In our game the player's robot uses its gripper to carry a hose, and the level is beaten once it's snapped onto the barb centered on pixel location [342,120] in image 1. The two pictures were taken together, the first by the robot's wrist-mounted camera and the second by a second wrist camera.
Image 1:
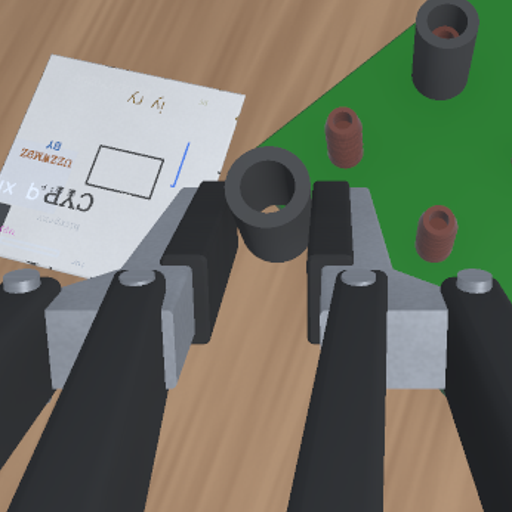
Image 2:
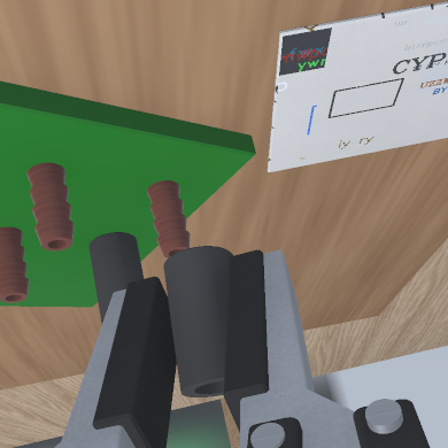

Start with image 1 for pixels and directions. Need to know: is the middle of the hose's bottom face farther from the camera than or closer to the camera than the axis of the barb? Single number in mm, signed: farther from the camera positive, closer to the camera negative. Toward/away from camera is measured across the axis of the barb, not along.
-28.0
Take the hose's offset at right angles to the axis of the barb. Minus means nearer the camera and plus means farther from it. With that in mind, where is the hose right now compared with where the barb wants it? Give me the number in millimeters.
-28.0 mm
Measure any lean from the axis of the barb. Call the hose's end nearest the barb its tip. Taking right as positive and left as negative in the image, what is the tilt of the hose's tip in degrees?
-2°
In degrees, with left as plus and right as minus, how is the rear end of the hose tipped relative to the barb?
-2°
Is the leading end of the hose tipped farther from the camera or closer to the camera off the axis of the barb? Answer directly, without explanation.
Farther
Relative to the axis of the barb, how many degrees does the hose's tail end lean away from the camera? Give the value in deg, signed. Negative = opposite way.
-3
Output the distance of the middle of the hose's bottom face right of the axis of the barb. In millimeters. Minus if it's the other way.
-17.8
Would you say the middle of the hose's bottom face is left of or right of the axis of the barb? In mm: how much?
Left, 17.8 mm
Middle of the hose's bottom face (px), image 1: (277, 227)
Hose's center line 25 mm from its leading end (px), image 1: (268, 189)
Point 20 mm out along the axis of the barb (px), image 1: (338, 79)
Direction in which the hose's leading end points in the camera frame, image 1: [0.00, 0.33, 0.94]
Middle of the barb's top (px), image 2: (176, 252)
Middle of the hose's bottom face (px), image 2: (198, 261)
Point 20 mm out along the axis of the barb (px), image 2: (191, 324)
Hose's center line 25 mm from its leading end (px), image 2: (217, 379)
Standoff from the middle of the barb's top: 17.1 mm
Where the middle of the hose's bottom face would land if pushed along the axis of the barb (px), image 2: (182, 188)
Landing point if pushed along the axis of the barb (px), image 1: (286, 251)
